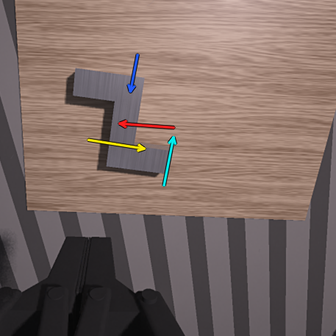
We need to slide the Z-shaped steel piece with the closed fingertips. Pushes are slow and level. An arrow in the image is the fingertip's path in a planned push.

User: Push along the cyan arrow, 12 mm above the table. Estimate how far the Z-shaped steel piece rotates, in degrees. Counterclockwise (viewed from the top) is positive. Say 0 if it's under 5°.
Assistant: 25
